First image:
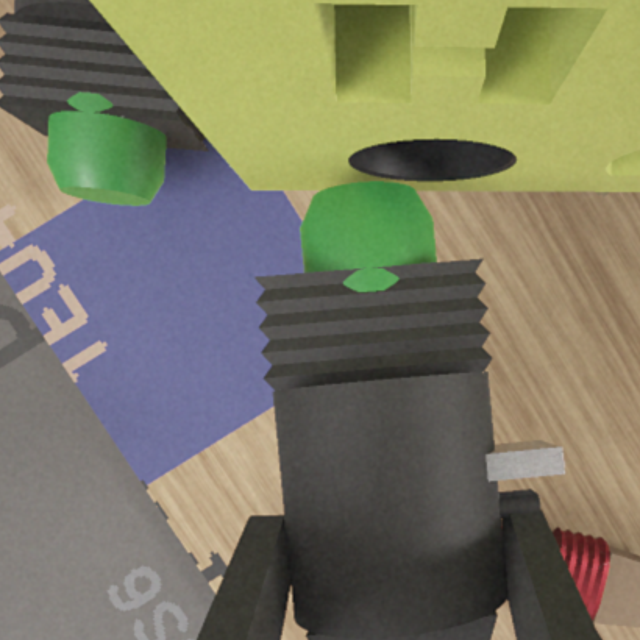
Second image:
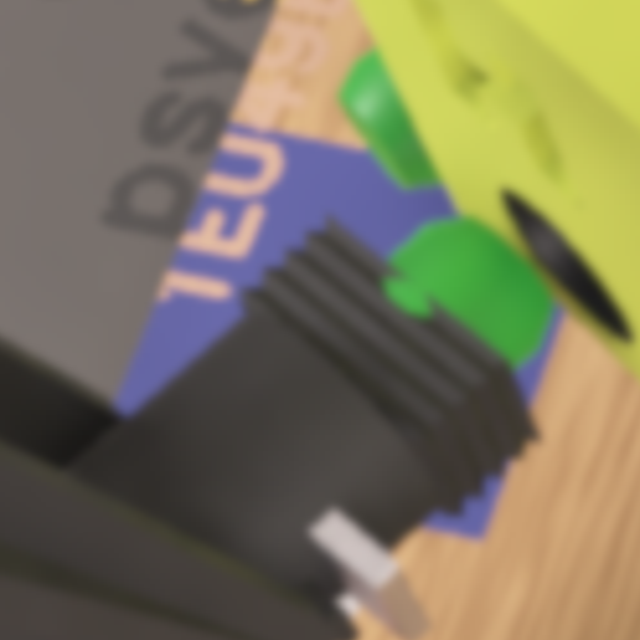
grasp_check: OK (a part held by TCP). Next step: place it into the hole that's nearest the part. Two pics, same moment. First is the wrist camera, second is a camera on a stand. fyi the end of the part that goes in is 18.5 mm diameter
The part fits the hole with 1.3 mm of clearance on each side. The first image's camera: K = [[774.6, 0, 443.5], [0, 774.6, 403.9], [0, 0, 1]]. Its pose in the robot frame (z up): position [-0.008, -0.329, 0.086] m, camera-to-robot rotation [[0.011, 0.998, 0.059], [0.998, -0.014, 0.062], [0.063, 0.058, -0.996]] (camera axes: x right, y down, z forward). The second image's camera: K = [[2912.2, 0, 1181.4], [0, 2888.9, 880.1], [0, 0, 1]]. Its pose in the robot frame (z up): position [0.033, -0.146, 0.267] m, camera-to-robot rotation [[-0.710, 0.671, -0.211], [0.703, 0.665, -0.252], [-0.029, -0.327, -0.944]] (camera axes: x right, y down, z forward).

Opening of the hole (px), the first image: [432, 162]
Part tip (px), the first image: [364, 195]
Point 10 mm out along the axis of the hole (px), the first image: [433, 239]
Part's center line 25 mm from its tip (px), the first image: [380, 375]
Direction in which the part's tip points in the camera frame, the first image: [-0.09, -1.00, -0.02]
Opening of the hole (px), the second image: [567, 267]
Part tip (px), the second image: [508, 264]
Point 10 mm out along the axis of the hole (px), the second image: [499, 322]
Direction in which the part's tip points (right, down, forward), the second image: [0.65, -0.71, 0.27]
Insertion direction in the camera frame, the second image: [0.71, -0.67, 0.21]
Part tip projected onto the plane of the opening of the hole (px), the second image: [528, 248]
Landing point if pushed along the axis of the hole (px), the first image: [364, 174]
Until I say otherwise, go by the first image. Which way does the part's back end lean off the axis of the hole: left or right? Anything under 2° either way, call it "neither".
Right
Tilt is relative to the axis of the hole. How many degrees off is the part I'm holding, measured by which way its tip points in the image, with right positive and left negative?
-4°
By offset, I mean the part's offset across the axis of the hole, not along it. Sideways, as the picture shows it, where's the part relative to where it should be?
Too far left
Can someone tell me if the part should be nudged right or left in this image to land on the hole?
It should be nudged right.
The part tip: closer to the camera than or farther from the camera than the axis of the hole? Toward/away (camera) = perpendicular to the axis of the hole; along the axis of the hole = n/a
Farther
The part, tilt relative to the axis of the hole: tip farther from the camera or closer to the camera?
Farther
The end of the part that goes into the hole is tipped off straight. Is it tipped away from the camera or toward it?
away
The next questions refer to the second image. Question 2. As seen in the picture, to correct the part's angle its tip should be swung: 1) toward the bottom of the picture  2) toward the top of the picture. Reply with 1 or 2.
1
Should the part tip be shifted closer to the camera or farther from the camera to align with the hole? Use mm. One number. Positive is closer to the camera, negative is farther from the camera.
10.5
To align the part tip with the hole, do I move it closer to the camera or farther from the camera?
Closer
